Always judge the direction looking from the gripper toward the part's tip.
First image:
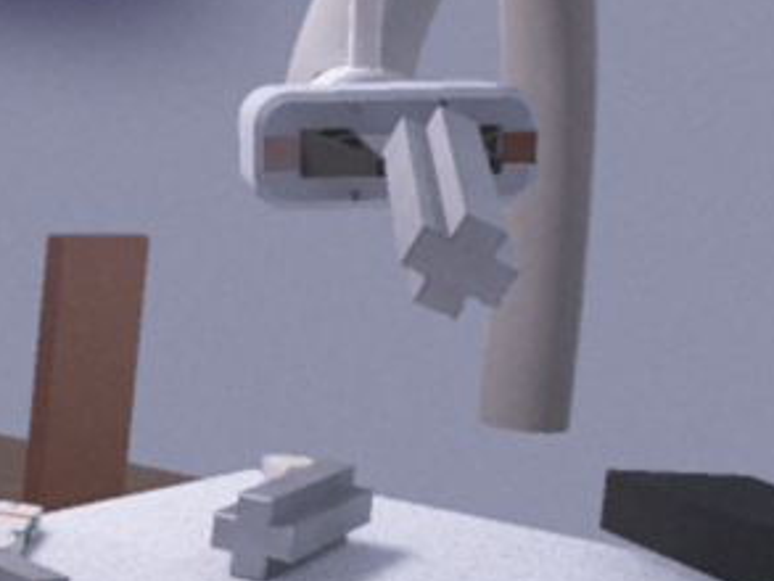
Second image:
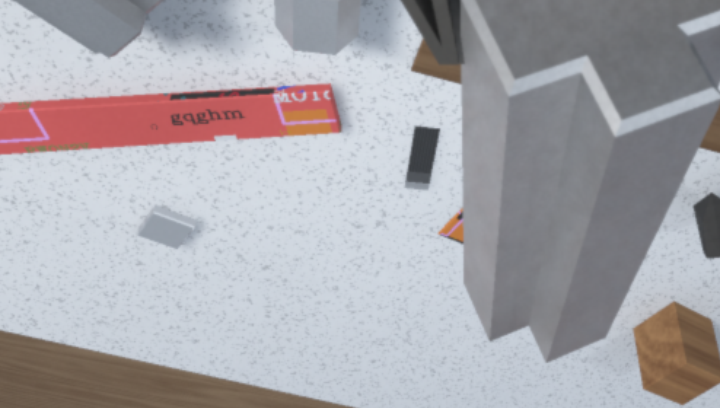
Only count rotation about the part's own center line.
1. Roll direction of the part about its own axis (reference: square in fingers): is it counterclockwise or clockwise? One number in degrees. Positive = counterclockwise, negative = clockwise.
25.7

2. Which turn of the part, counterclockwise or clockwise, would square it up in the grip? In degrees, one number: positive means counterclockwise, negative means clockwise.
-25.7
